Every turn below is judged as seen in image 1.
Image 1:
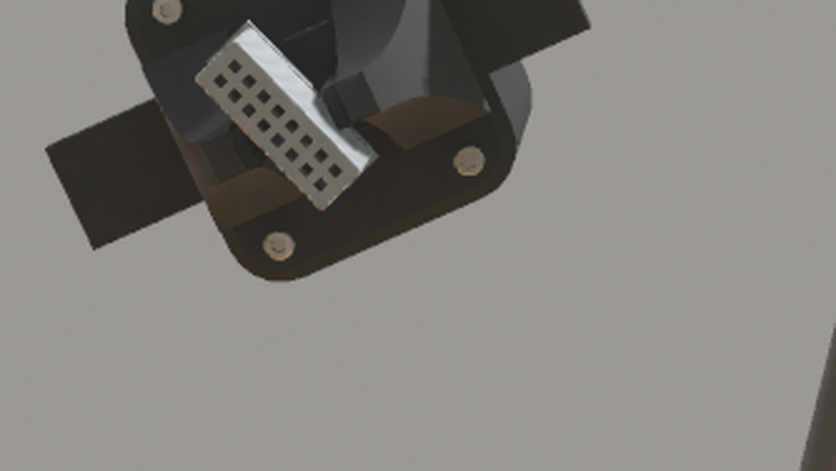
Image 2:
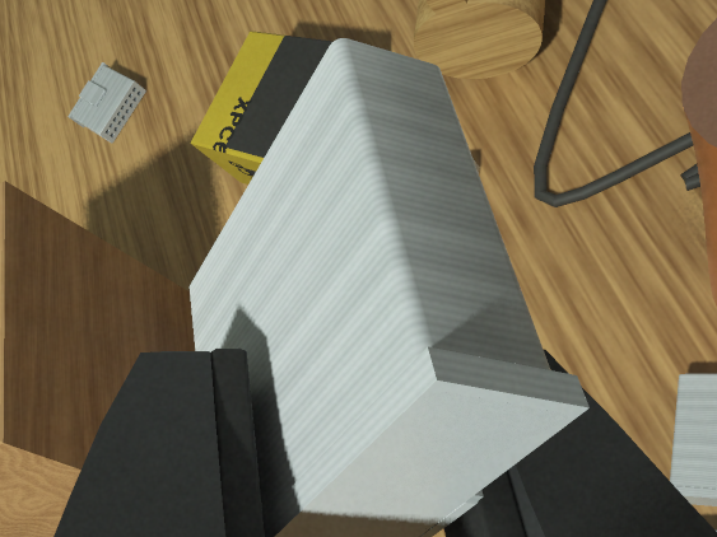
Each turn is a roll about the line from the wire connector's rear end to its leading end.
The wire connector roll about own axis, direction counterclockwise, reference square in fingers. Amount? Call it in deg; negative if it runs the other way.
19.5

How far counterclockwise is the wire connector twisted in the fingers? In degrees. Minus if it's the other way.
19.5
